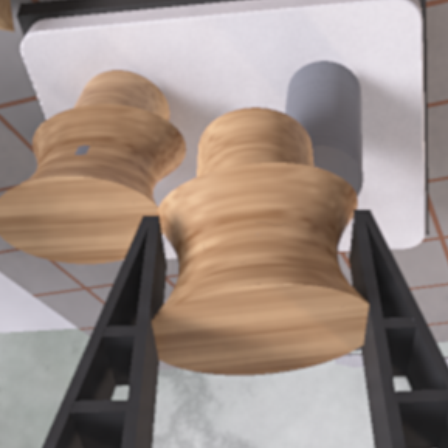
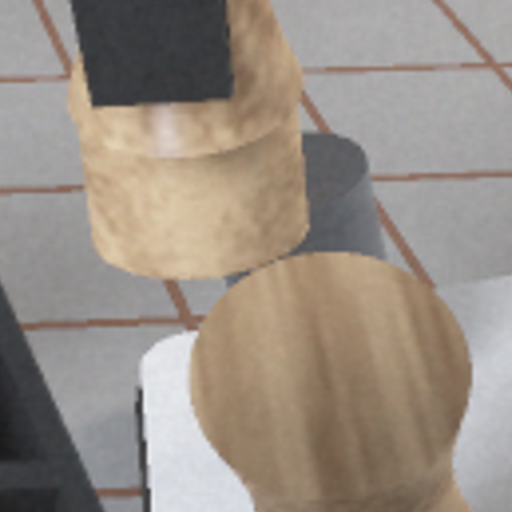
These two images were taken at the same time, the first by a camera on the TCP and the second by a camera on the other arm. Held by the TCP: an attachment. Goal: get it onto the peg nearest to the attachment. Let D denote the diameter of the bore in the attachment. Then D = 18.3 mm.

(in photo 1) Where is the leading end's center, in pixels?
(255, 150)

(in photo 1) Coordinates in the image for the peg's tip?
(319, 180)

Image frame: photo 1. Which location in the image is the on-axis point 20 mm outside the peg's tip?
(316, 251)

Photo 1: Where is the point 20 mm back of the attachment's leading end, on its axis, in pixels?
(257, 229)

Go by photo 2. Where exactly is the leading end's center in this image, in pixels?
(199, 232)

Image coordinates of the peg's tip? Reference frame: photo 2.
(284, 173)

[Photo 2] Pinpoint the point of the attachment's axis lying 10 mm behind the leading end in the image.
(189, 142)

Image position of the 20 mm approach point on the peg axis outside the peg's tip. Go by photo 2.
(247, 5)

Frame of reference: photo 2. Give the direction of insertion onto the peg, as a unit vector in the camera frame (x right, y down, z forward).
[0.29, 0.86, 0.42]

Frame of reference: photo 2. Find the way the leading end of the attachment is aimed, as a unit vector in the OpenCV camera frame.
[0.17, 0.92, 0.35]

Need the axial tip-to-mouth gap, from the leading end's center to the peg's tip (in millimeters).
1.7

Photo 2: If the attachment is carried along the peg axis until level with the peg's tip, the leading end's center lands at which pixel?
(203, 246)

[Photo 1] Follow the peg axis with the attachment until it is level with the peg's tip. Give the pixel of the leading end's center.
(255, 145)

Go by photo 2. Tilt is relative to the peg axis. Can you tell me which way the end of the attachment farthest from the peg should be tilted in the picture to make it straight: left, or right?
Left

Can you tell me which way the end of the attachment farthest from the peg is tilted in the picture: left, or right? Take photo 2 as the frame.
Right

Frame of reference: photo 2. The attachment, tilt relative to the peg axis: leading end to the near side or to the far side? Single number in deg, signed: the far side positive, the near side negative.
-6

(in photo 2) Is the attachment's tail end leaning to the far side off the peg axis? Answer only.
yes

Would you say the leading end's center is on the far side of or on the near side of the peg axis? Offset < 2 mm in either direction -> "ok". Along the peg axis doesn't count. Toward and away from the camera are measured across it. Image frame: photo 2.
near side

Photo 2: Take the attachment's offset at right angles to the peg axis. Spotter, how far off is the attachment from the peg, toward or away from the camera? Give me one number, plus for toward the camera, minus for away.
+11.0 mm

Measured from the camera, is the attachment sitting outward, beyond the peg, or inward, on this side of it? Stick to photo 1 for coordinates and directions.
Inward

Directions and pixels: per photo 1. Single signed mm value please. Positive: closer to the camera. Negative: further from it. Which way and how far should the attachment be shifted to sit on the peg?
-6.8
